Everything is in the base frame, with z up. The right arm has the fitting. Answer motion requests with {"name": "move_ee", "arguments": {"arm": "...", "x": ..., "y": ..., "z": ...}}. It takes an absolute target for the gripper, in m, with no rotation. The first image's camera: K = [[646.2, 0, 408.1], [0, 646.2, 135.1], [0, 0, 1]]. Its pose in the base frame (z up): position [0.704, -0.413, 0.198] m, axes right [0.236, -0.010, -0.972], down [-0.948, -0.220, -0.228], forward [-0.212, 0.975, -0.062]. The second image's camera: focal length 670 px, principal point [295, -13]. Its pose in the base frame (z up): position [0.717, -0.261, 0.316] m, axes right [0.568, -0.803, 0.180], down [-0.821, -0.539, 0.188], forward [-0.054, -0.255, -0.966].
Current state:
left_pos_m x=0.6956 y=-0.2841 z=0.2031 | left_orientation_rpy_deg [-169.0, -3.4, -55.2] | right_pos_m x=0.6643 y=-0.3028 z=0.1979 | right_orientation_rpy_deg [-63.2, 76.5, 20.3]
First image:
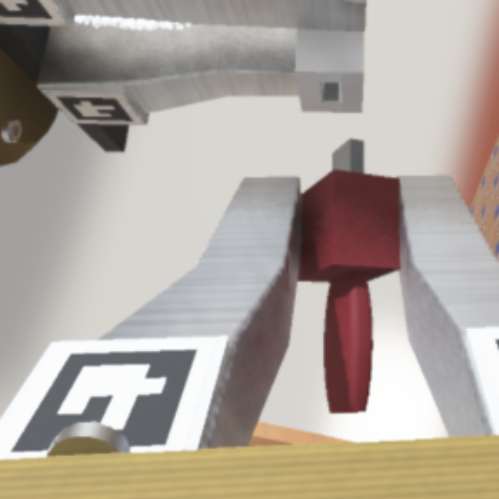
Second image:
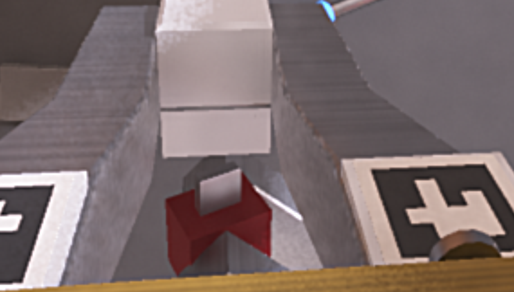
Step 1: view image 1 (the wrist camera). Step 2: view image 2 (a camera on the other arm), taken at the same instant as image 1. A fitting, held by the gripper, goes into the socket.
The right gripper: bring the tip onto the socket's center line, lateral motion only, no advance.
{"name": "move_ee", "arguments": {"arm": "right", "x": 0.6636, "y": -0.3030, "z": 0.2010}}

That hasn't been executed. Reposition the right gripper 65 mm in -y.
{"name": "move_ee", "arguments": {"arm": "right", "x": 0.6643, "y": -0.3678, "z": 0.1979}}
